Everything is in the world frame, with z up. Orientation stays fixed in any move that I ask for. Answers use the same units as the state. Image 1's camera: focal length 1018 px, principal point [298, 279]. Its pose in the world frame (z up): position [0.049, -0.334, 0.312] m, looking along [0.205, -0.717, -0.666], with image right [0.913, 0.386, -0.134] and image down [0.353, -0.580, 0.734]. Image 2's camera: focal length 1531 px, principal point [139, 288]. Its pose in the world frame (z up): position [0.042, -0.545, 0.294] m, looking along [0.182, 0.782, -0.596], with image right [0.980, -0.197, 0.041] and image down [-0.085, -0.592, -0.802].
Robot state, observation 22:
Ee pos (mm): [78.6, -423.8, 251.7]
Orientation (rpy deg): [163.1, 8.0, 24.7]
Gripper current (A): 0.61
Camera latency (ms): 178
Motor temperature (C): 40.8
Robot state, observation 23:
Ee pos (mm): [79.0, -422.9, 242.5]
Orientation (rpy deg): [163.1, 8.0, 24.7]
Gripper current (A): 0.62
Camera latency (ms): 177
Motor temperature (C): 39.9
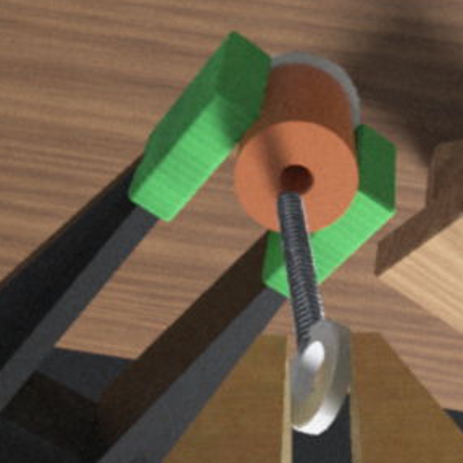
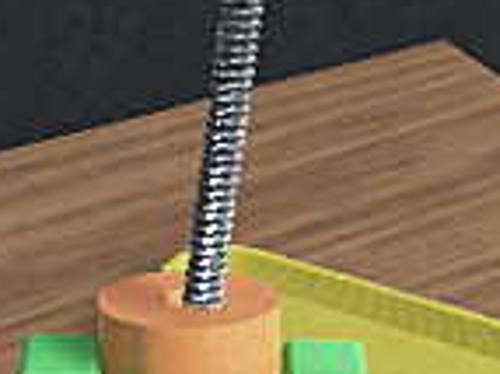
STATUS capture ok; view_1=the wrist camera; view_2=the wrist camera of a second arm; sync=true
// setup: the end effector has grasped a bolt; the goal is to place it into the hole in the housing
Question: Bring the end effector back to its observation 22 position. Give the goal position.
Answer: [78.6, -423.8, 251.7]
